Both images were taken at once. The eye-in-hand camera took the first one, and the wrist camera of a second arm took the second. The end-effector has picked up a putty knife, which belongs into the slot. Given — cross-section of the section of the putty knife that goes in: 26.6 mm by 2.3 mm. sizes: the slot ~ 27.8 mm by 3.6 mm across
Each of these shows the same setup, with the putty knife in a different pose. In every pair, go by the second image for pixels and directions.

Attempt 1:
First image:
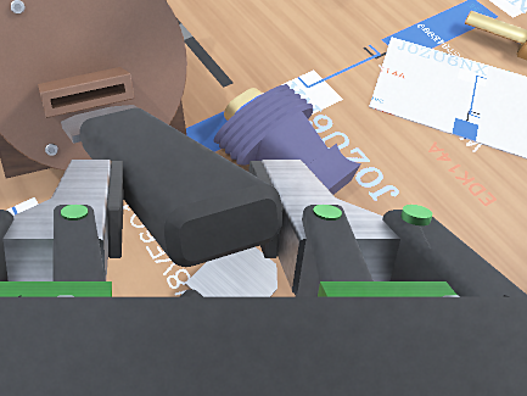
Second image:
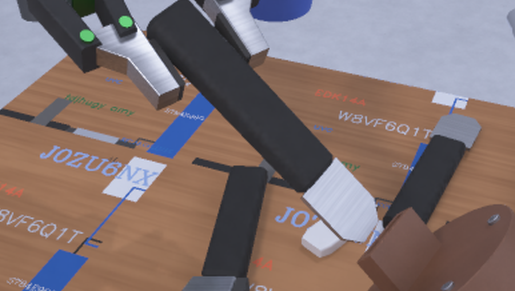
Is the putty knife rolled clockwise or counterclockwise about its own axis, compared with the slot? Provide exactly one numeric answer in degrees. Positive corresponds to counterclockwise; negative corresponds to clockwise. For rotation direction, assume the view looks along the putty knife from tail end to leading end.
0

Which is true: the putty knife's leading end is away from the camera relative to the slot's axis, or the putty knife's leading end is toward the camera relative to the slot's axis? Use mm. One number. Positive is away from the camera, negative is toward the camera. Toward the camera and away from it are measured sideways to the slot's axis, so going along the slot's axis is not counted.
+4.1

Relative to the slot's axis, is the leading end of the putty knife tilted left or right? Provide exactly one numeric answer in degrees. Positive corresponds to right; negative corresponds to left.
+3

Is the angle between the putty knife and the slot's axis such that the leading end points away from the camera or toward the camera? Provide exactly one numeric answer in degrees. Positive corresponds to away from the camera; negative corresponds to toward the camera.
+3
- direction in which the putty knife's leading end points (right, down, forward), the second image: [0.69, 0.68, 0.25]
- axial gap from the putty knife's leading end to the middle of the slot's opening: 3.4 mm

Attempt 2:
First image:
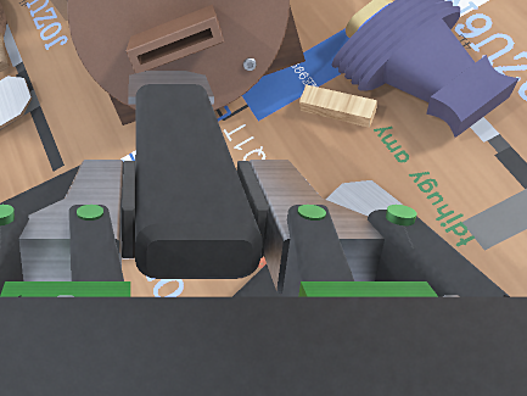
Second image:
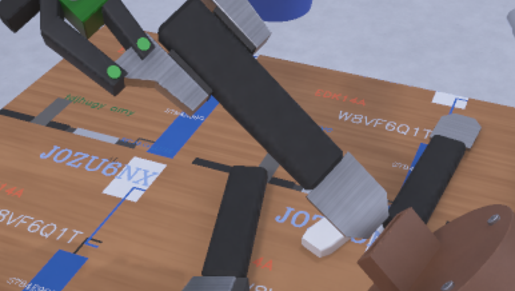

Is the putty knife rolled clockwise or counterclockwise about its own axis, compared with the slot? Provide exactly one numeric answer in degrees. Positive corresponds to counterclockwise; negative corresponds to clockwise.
-22

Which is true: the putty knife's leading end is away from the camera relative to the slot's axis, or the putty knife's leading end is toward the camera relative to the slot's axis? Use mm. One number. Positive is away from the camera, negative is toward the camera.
+9.2

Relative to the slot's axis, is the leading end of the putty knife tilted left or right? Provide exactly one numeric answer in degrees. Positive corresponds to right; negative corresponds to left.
+4

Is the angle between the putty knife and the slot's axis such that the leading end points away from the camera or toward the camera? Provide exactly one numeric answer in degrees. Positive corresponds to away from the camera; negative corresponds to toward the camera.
+3
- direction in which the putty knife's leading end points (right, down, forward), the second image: [0.69, 0.67, 0.25]
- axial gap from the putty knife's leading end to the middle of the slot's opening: 1.8 mm
